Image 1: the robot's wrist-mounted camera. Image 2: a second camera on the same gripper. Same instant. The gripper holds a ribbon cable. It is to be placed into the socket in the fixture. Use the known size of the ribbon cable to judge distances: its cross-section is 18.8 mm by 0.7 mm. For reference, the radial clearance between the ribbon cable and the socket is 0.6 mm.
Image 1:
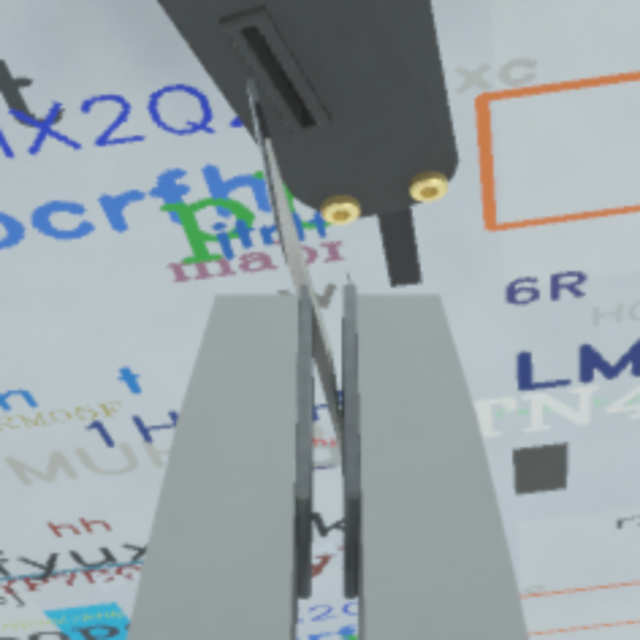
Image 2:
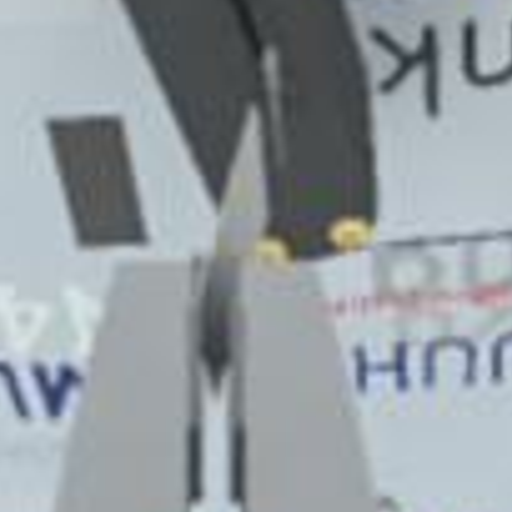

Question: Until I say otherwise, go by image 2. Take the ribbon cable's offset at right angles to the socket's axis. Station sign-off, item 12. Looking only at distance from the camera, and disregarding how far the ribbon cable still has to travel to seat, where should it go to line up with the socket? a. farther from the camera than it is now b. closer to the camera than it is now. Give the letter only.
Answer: b
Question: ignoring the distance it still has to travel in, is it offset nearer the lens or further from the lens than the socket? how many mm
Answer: further from the lens, 1.1 mm
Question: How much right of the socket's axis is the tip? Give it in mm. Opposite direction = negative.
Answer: 2.6
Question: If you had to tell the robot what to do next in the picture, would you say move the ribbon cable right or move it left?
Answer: I'd say move it left.
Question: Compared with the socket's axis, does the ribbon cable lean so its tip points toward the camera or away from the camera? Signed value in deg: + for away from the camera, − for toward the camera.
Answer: -11
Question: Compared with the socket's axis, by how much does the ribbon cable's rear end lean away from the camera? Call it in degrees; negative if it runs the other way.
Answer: 11
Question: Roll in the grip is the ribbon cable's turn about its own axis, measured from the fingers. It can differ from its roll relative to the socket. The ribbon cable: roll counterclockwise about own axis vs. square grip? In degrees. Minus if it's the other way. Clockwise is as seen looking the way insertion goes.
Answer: 6
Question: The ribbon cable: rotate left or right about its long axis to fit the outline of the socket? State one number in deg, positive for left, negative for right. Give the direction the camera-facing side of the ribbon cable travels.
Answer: 16
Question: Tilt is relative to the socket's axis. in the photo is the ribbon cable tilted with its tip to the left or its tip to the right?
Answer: right
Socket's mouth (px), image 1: [280, 81]
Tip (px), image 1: [261, 142]
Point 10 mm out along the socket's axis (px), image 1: [284, 148]
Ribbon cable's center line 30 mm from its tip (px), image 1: [320, 350]
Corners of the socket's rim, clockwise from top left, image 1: [239, 31], [255, 26], [317, 126], [302, 130]
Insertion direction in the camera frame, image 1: [-0.07, -0.73, 0.68]
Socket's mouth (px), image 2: [259, 53]
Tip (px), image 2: [276, 103]
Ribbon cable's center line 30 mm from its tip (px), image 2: [221, 298]
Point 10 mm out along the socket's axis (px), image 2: [255, 95]
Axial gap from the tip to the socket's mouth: 9.8 mm
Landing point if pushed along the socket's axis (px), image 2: [278, 61]
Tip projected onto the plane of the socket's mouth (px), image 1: [258, 76]
